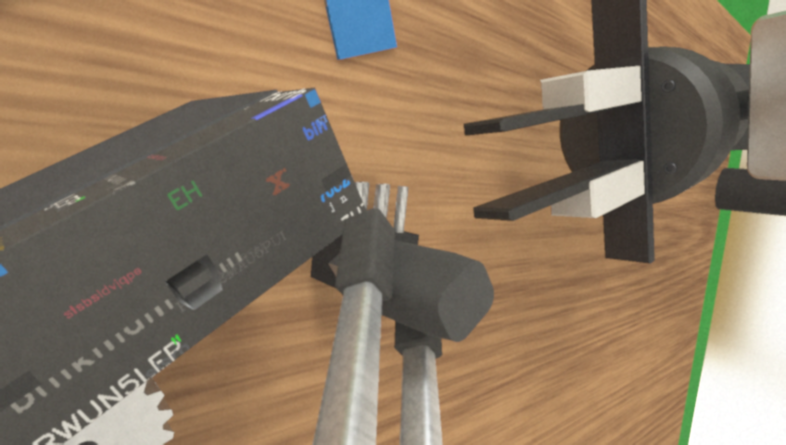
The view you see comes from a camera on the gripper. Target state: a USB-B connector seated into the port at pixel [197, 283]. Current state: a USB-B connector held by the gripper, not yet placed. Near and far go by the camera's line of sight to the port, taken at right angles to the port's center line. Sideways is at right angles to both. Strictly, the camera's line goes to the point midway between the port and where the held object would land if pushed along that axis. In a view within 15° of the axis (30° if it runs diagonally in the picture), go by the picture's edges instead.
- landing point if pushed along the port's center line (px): (346, 264)
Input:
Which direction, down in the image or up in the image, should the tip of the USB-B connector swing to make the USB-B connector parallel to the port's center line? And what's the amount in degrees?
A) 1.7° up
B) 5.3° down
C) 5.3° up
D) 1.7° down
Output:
A
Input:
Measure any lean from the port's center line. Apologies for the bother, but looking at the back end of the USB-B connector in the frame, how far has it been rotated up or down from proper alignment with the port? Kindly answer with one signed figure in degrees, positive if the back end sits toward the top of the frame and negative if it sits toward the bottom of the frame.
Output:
+1.7°
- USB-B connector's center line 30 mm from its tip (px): (439, 292)
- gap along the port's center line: 0 mm
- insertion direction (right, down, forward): [-0.65, -0.15, 0.74]
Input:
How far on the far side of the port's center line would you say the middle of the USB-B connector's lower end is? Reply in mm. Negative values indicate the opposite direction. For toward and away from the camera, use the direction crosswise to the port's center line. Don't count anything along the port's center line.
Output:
+29
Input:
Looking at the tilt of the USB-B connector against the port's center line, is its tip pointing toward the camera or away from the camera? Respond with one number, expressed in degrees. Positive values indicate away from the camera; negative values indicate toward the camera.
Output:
+2.7
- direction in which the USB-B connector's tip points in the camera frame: [-0.64, -0.11, 0.76]
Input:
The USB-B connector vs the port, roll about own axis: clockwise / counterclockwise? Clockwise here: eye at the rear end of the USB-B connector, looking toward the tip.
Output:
counterclockwise
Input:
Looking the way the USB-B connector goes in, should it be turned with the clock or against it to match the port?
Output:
With it
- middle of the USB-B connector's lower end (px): (347, 264)
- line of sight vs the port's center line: 24.1°
